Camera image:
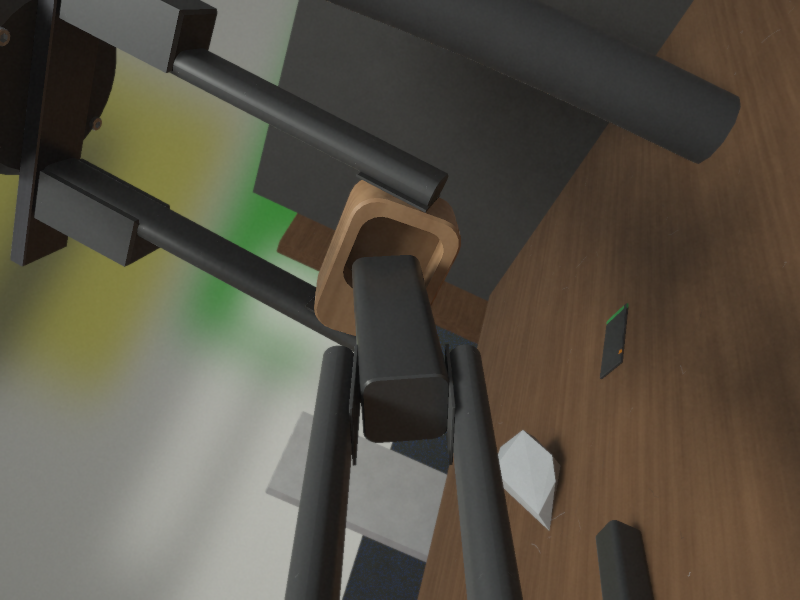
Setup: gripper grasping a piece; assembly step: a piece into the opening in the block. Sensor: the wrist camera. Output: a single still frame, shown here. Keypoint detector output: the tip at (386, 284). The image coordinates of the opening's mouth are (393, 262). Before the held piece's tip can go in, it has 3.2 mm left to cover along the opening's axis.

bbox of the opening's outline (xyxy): [336, 210, 450, 309]
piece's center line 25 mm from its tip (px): (394, 336)
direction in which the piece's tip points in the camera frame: [-0.10, -0.55, 0.83]
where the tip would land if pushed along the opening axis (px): (386, 278)
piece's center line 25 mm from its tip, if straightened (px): (389, 336)
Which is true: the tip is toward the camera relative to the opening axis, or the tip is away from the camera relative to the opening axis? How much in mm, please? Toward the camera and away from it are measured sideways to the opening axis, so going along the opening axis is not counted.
away, 5 mm
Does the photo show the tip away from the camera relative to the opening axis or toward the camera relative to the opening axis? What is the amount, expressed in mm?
away, 5 mm
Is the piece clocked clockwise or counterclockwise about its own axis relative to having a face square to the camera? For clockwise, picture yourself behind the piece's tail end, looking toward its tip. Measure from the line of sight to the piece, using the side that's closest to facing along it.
clockwise
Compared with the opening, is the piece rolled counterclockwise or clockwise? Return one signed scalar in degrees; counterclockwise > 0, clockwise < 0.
22.7
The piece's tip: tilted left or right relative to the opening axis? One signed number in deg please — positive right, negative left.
-2.9
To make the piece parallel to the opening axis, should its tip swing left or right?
right
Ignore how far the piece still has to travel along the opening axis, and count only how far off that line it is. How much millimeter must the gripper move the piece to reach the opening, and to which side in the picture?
2 mm to the right
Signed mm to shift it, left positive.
-2 mm
